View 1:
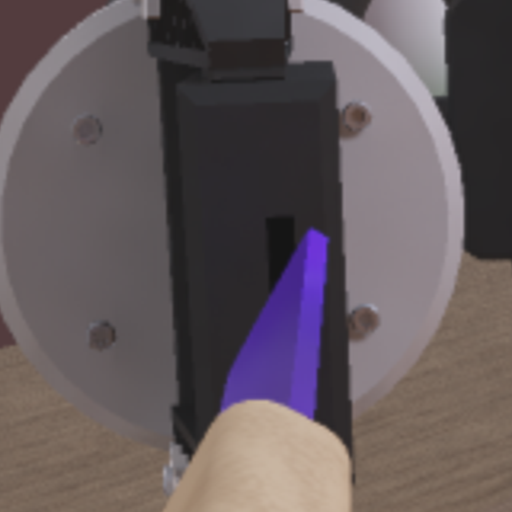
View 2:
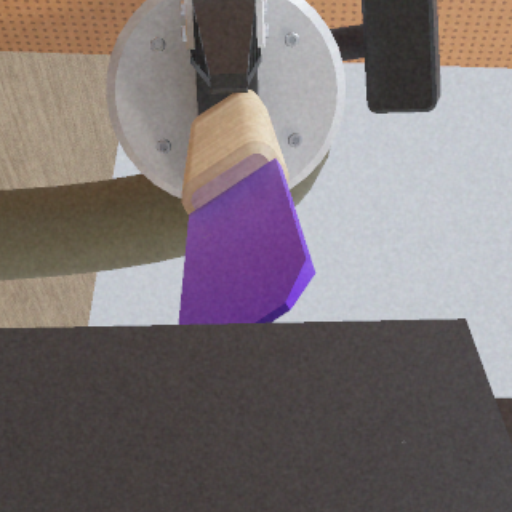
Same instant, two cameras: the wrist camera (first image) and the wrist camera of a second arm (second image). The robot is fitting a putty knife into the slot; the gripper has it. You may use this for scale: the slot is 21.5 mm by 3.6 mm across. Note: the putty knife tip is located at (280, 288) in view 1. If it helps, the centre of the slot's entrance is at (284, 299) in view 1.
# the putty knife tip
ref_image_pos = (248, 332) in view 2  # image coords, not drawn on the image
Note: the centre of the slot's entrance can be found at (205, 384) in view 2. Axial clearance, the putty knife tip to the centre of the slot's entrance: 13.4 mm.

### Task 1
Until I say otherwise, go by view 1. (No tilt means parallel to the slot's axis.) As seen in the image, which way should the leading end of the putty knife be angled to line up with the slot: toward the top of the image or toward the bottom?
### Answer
bottom
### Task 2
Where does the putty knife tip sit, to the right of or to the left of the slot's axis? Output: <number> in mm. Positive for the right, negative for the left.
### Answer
0
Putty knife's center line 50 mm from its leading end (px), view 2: (238, 220)
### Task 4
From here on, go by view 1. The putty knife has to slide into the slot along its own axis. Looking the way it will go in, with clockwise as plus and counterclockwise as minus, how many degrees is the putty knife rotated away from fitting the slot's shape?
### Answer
+31°
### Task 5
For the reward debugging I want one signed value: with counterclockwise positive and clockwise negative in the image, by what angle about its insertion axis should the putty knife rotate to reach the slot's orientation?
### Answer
31°
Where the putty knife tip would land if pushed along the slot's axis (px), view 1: (282, 272)
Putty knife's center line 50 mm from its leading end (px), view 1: (258, 426)
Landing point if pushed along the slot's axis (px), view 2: (239, 384)
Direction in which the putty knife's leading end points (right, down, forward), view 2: [0.10, 0.18, -0.98]
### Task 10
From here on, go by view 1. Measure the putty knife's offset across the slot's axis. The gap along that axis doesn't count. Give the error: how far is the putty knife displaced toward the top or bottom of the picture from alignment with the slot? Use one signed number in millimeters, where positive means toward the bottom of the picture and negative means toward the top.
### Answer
-4 mm
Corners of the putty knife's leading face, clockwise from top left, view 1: (298, 245), (307, 250), (262, 330), (253, 326)
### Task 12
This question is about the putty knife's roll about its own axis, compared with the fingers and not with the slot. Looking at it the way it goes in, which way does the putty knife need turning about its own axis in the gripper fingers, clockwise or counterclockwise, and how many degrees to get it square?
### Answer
31° counterclockwise
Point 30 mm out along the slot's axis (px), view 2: (231, 282)
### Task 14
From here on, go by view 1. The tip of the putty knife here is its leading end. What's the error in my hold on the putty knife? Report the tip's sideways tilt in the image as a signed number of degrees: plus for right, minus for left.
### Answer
2°
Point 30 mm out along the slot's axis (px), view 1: (280, 342)
